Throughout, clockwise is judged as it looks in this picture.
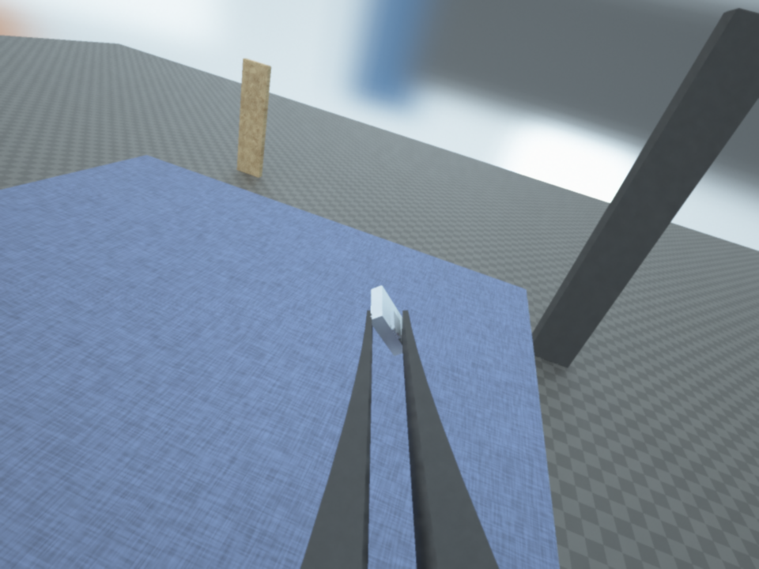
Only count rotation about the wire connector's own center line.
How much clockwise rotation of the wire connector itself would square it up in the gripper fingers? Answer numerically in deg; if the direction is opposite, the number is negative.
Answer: 26.2
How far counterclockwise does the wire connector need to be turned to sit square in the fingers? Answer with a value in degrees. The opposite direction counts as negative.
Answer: -26.2
